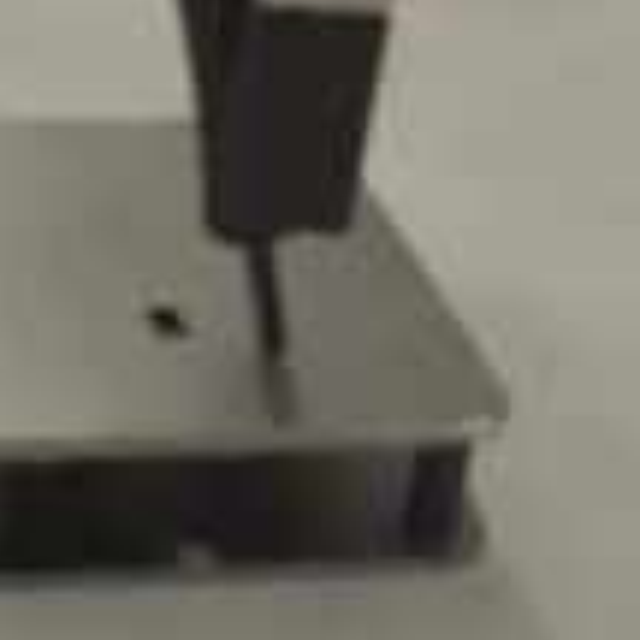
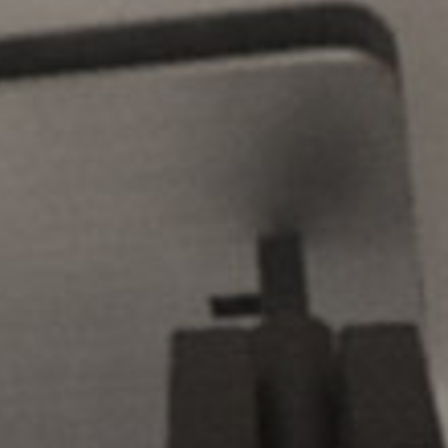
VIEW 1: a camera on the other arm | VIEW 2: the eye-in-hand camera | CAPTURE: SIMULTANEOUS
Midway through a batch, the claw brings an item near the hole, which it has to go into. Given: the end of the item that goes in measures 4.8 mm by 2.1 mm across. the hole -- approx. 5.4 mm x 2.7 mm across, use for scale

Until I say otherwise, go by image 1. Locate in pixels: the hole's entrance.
[166, 323]
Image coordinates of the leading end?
[270, 341]
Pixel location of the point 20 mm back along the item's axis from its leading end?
[243, 155]
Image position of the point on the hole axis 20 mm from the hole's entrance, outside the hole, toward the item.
[192, 122]
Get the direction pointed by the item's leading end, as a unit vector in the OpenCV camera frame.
[0.17, 0.78, 0.60]
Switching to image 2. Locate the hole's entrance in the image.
[236, 306]
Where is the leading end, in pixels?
[279, 242]
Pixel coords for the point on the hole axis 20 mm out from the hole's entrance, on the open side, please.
[222, 421]
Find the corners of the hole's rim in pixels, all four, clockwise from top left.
[209, 297], [259, 293], [263, 314], [213, 319]
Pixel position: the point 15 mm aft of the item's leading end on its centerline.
[290, 354]
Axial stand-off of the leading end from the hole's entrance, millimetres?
1.0 mm
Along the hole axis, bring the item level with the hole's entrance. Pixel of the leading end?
[279, 237]
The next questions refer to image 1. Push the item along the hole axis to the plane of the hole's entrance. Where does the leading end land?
[269, 351]
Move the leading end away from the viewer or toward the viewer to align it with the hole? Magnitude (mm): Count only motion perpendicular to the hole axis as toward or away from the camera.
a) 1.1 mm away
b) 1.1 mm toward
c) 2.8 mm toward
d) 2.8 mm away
d
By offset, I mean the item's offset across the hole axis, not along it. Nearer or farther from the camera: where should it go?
farther
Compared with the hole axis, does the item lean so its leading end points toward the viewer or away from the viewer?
Away
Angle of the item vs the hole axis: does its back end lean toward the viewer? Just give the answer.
Yes
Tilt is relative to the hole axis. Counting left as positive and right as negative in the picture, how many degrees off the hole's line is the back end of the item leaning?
13°
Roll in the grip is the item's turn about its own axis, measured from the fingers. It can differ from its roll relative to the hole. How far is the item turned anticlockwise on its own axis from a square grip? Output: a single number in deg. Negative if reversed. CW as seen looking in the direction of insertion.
+6
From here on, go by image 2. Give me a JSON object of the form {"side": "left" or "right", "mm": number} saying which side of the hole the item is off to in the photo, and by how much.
{"side": "right", "mm": 3.8}
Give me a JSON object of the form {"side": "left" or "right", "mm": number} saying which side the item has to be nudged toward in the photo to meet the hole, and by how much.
{"side": "left", "mm": 3.8}
